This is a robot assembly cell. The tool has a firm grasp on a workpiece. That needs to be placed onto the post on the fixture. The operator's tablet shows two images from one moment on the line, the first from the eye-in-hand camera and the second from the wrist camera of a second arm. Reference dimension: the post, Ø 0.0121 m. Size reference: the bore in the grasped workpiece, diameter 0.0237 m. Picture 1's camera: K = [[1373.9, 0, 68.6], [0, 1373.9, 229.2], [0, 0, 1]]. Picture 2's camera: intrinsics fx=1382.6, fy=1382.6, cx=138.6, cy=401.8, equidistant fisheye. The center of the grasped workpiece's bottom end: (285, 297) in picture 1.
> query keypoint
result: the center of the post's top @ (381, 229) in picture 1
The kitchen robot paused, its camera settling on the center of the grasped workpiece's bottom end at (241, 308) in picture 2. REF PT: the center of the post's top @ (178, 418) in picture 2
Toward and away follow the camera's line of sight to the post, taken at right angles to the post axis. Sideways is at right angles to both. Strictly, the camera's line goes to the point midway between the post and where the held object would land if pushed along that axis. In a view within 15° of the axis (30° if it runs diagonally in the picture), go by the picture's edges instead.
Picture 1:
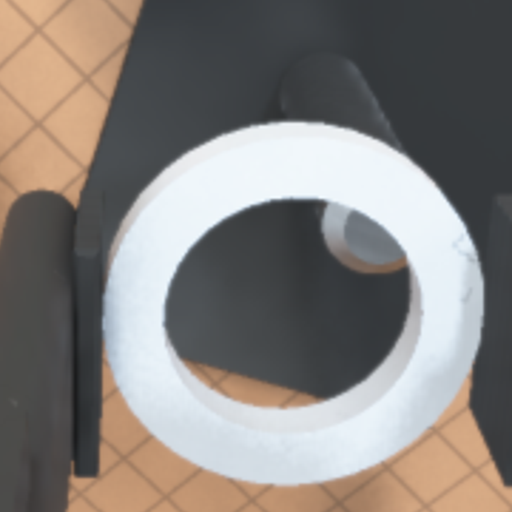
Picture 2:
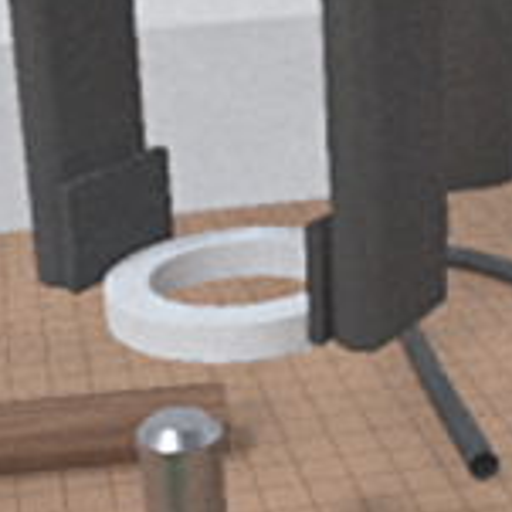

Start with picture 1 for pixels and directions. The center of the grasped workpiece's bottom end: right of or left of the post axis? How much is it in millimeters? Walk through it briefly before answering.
Leading end at (285, 297), post at (381, 229)
Gap along the axis ≈ 19.1 mm
Pushed straight on, it lands at (268, 223)
Its miss has a component of 105.6 px left
Scale that way ≈ 9.45 px/mm
Offset = 105.6 / 9.45 = 11.2 mm
=> Left, 11.2 mm
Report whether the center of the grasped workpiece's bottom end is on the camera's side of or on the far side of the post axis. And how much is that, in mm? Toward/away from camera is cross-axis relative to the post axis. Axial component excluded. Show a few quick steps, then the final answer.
Picture 1: leading end at (285, 297), post at (381, 229)
Picture 2: leading end at (241, 308), post at (178, 418)
Let g be the gap along the axis, d the offset away from picture 1's camera, and s the offset to the right in picture 1
s ≈ -11.2 mm
In picture 1 it looks 2.4 mm out along the axis: 0.41 g + 0.91 d + 0.08 s = 2.4
In picture 2 it looks 13.6 mm out along the axis: 0.9 g + 0.42 d + 0.13 s = 13.6
Solving: g = 19.0 mm, d = -5.0 mm
=> Camera's side, 5.0 mm
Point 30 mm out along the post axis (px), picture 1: (437, 358)
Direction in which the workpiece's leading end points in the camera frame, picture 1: [0.02, -0.35, 0.94]
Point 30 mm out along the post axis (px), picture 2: (163, 214)
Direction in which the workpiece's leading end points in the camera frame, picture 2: [0.11, 0.90, 0.43]
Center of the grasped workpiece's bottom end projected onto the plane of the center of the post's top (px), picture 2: (248, 439)
